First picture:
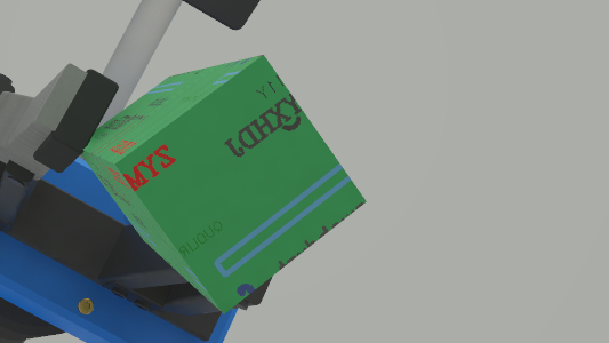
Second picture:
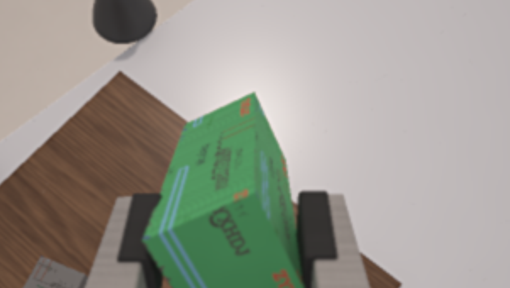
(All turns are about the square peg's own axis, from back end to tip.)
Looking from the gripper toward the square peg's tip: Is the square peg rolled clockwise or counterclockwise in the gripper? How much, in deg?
Counterclockwise, 24.1 degrees
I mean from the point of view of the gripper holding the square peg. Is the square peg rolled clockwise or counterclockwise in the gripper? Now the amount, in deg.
Counterclockwise, 24.1 degrees
